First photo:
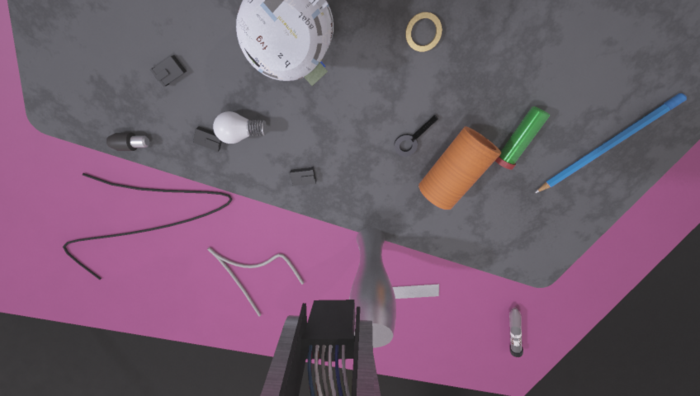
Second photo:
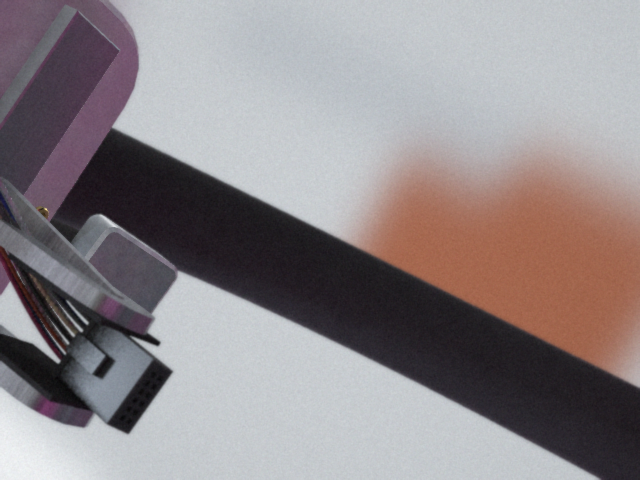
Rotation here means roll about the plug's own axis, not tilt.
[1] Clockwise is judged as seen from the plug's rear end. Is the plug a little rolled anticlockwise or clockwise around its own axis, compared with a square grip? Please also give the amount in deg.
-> 5° anticlockwise

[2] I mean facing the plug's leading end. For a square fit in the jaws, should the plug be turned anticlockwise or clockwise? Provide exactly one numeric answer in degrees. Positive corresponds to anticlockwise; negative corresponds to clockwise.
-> 5

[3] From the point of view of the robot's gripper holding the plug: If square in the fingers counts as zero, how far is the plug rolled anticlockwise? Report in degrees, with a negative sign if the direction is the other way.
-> 5
